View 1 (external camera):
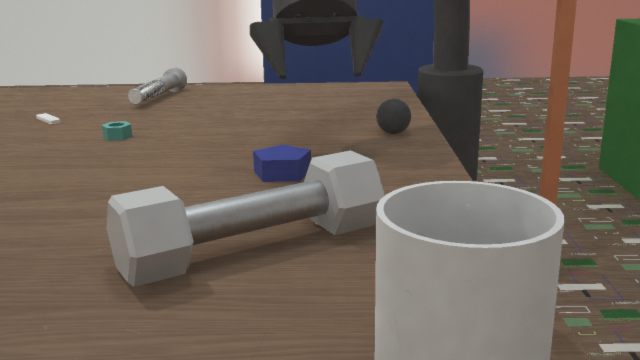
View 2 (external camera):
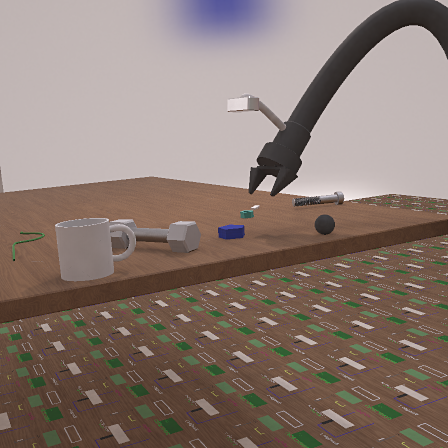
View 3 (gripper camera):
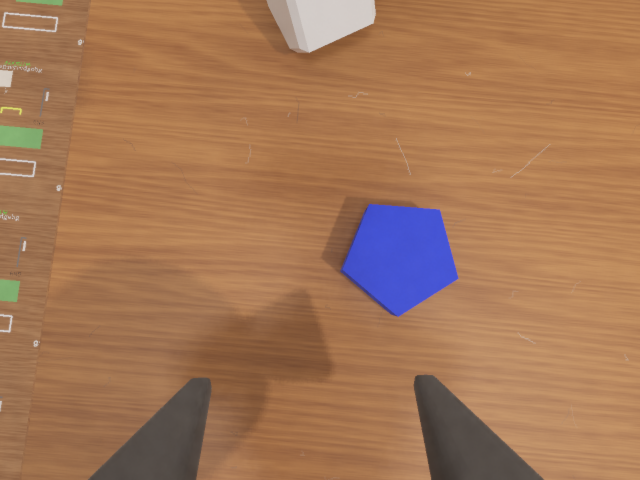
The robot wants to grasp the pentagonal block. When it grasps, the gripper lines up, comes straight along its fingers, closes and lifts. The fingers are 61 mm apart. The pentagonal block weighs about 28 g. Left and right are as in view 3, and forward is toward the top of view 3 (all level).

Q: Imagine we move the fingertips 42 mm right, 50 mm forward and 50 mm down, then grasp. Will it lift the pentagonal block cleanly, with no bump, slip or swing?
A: No.
